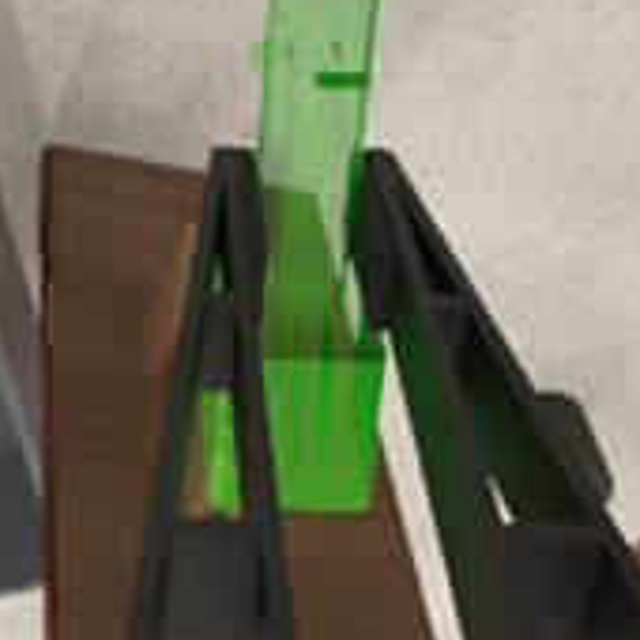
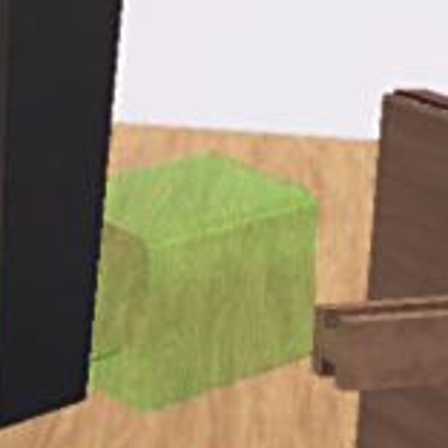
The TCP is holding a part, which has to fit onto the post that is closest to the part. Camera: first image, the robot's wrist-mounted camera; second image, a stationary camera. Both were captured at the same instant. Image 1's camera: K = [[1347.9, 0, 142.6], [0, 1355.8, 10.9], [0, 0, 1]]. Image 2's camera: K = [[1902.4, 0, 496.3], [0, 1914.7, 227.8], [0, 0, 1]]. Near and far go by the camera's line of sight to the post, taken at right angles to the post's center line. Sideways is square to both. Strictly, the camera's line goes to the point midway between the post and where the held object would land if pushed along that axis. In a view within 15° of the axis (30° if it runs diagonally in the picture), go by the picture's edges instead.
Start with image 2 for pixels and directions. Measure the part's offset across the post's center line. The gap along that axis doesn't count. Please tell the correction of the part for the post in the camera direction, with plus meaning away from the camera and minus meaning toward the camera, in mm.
+4 mm
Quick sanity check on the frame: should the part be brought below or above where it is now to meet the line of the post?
Below
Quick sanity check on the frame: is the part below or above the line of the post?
Above
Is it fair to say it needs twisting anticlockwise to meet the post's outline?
Yes
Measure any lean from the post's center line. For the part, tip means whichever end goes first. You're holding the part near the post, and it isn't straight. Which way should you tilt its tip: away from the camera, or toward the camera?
toward
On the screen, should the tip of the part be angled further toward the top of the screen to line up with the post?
No
